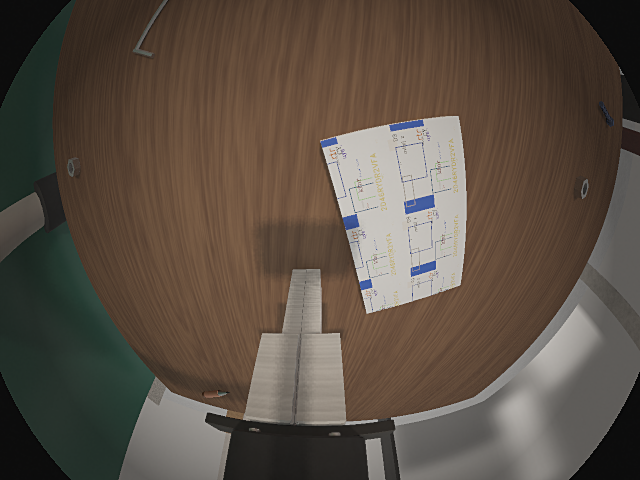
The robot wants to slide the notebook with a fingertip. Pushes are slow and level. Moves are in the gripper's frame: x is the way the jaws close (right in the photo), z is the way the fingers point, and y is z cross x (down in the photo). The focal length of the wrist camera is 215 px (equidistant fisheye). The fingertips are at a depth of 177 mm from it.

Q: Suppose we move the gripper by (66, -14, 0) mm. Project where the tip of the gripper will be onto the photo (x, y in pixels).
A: (386, 262)

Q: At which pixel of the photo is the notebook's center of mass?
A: (410, 225)

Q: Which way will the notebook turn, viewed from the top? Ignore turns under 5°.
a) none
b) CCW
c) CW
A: b

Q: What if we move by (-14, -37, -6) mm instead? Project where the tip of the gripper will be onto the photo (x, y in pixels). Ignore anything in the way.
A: (284, 245)

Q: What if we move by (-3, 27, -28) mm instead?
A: (305, 326)

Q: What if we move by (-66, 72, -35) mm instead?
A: (245, 357)

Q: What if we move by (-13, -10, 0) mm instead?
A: (291, 270)
